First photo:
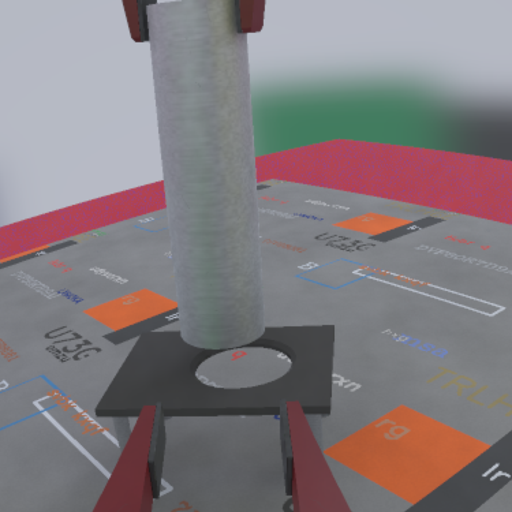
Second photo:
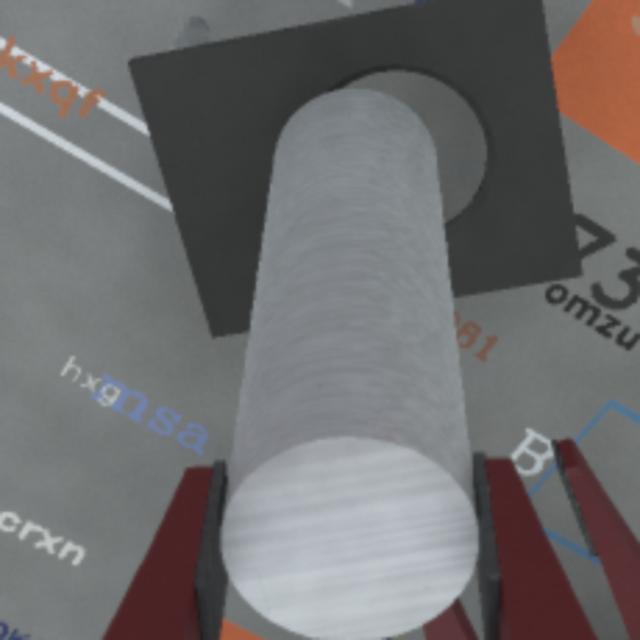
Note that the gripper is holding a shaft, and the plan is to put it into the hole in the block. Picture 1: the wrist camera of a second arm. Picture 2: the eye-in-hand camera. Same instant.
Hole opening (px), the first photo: (242, 361)
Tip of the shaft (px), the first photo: (222, 329)
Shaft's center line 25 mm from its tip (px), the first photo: (216, 259)
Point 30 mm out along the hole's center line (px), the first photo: (232, 276)
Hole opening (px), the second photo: (397, 160)
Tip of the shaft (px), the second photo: (355, 166)
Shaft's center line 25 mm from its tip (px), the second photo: (354, 228)
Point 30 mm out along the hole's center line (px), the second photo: (392, 232)
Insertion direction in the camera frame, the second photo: [0.03, -0.52, 0.85]
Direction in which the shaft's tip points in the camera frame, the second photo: [-0.01, -0.53, 0.85]
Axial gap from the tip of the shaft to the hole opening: 10 mm
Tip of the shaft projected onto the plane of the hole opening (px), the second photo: (358, 145)
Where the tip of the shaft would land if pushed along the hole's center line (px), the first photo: (226, 356)
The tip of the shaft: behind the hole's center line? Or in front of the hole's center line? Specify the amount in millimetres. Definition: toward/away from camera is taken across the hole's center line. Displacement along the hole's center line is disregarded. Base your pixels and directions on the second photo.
2 mm in front
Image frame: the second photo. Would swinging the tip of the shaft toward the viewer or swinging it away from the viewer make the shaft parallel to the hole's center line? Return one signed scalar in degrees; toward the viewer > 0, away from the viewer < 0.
0
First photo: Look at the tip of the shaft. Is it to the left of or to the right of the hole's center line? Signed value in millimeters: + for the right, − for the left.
-5
